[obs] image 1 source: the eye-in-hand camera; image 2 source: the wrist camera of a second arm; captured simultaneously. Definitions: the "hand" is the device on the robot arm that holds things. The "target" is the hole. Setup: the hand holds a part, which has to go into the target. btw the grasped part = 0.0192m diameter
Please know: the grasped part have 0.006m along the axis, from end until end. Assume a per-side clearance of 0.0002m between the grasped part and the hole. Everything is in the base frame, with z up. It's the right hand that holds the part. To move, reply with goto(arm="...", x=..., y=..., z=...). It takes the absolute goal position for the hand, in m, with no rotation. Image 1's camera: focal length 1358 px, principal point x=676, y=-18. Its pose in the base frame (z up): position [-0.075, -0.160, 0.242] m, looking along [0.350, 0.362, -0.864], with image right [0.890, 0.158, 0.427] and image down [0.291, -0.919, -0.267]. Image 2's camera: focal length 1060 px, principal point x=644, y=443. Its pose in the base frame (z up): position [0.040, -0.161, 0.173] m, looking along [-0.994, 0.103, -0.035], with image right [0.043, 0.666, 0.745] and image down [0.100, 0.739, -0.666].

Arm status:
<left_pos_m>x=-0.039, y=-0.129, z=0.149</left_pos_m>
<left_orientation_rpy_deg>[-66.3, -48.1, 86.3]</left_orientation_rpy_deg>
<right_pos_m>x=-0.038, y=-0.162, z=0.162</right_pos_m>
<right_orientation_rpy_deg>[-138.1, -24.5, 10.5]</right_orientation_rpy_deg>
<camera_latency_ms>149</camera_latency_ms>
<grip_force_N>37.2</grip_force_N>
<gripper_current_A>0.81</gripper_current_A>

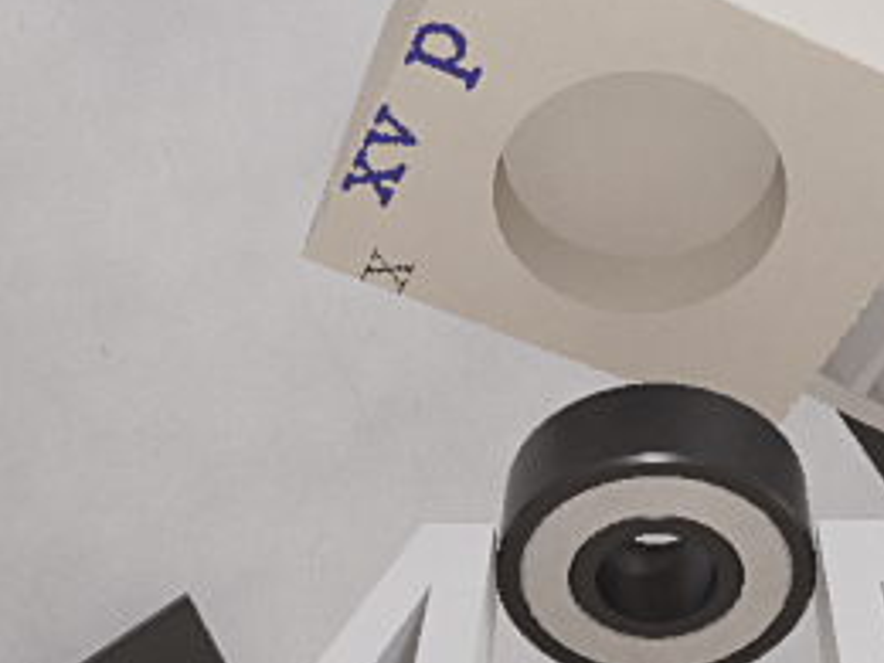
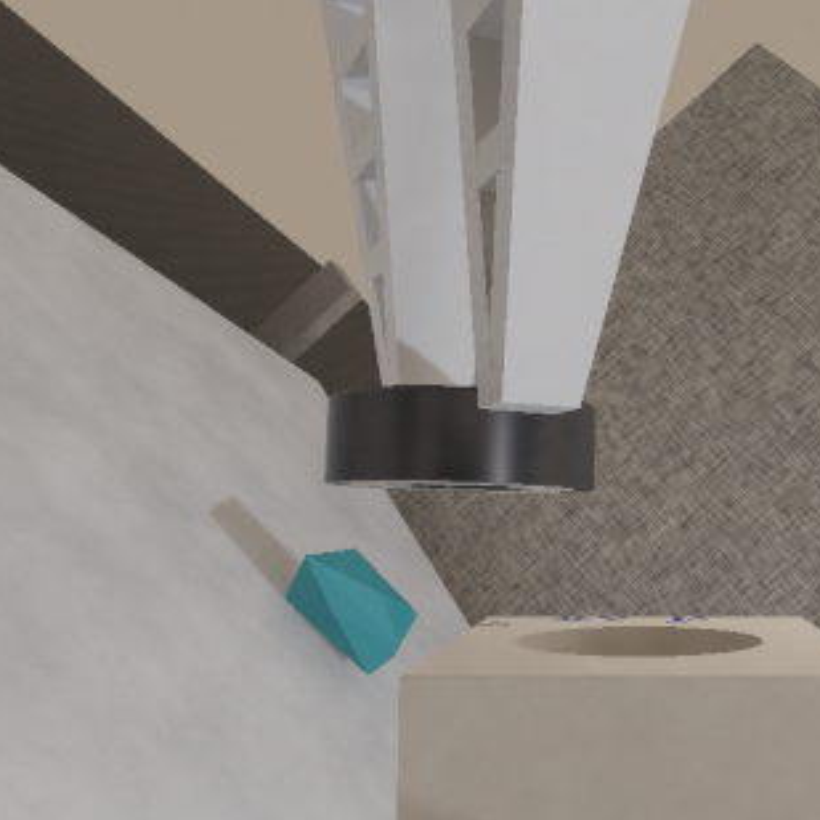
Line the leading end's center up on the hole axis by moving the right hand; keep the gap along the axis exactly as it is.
goto(arm="right", x=-0.045, y=-0.152, z=0.171)
